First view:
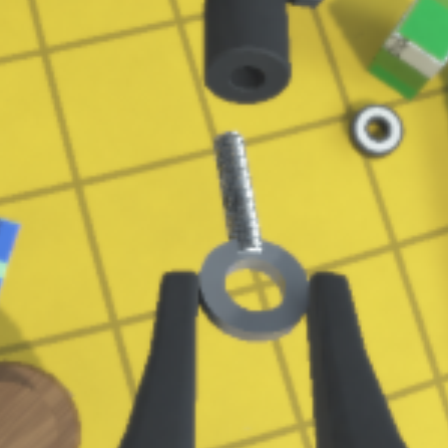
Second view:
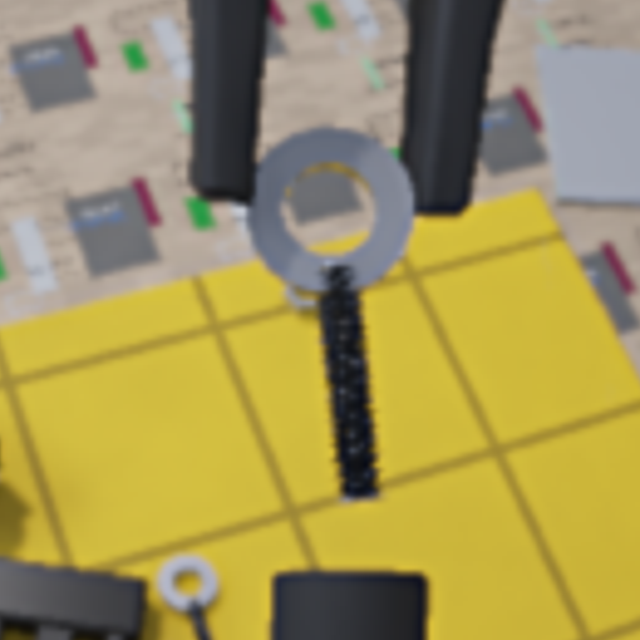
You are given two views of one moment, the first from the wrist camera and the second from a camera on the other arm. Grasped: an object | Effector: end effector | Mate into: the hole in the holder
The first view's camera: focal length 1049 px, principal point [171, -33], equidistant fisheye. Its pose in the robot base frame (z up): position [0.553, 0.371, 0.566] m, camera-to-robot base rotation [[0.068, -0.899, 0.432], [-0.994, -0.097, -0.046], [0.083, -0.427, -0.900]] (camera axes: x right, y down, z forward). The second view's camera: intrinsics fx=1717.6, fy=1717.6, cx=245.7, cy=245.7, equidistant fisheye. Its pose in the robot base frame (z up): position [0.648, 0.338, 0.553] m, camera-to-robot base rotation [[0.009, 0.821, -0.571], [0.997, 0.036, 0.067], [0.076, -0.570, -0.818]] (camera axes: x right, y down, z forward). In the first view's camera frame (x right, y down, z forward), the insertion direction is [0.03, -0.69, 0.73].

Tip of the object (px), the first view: [228, 140]
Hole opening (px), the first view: [247, 78]
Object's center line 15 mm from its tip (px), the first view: [244, 237]
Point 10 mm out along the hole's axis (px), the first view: [248, 141]
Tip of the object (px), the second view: [361, 501]
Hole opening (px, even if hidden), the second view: [350, 572]
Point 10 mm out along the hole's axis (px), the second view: [351, 433]
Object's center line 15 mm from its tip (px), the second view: [339, 304]
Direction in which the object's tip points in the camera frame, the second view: [0.10, 0.98, -0.19]
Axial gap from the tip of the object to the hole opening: 6 mm
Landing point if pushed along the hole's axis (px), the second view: [360, 577]
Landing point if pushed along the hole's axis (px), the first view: [228, 106]
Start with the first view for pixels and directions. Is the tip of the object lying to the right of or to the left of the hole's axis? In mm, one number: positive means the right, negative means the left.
-2
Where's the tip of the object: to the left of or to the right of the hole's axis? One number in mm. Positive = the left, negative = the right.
+2
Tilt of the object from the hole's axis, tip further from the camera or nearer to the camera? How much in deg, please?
1° further
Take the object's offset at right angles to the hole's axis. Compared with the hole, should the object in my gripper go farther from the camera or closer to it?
It should go closer to the camera.
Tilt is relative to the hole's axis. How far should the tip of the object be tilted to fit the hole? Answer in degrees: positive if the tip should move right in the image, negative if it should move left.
+7°
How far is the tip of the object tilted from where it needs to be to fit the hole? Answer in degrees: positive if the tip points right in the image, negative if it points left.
-7°
